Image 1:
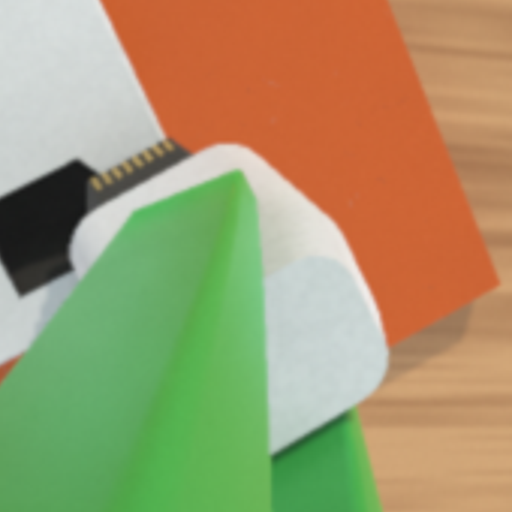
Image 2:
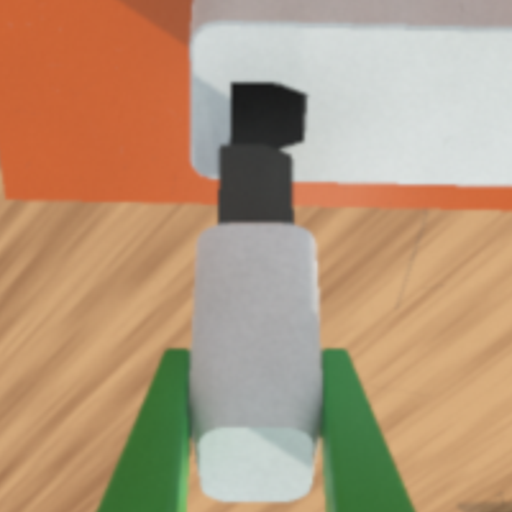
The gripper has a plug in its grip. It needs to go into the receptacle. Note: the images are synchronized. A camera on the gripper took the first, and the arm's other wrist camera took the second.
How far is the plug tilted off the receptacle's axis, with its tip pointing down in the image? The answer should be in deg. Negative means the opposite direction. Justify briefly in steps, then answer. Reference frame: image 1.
Tip at (150, 200)
30 mm back along its center line: (232, 307)
If it were straight, that would be at (234, 308)
The difference has a component of 1.1 px up in the image
At about 12.2 px/mm, that's 1.1 / 12.2 = 0.1 mm
Its rear end leans asin(0.1 / 30) = 0° that way
Answer: 0

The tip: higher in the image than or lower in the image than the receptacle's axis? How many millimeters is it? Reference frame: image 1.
2.2 mm higher
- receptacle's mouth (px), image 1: (57, 223)
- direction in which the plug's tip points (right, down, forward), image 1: [-0.32, -0.26, 0.91]
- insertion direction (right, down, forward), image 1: [-0.33, -0.26, 0.91]
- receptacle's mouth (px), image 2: (268, 117)
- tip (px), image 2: (256, 175)
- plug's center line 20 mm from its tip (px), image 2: (256, 300)
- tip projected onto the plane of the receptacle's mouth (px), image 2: (256, 162)
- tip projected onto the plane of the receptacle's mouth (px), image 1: (144, 193)
